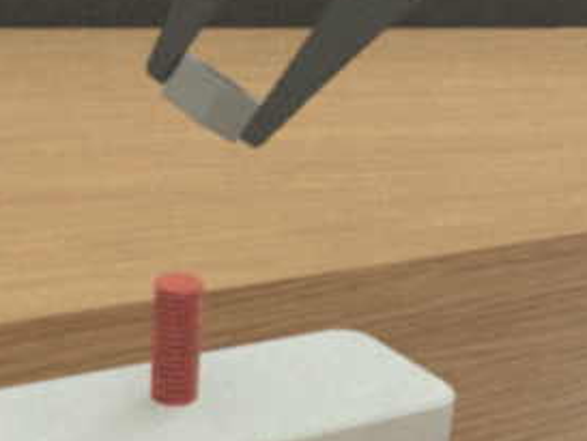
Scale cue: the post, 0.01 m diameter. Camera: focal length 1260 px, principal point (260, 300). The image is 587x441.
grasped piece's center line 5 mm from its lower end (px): (212, 93)
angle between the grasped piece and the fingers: 11 degrees

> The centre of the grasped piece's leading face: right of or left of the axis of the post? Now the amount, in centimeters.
right, 0.17 cm

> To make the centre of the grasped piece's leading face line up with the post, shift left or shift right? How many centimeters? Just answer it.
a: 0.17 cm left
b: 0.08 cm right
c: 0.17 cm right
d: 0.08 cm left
a
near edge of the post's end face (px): (179, 290)
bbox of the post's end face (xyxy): [154, 272, 203, 290]

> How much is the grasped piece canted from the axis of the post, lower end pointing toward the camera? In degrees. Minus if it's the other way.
5

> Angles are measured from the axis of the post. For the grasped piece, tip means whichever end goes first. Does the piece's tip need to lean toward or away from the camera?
It needs to lean away from the camera.
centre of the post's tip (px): (179, 281)
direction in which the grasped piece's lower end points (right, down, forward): [-0.56, 0.80, 0.21]
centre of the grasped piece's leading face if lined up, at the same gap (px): (187, 115)
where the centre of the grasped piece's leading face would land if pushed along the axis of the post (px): (188, 281)
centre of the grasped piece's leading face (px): (197, 116)
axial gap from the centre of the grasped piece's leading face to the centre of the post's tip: 3.27 cm
